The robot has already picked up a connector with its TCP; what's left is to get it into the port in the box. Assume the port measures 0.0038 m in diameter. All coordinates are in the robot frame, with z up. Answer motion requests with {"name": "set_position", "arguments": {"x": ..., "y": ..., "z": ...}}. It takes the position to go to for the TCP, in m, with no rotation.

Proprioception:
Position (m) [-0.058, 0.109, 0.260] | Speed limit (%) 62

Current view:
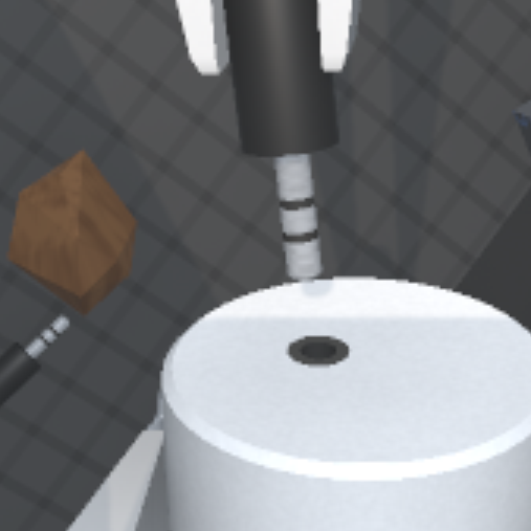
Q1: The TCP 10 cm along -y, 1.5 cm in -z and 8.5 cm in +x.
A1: {"name": "set_position", "arguments": {"x": 0.027, "y": 0.009, "z": 0.245}}

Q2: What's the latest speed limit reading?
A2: 62%
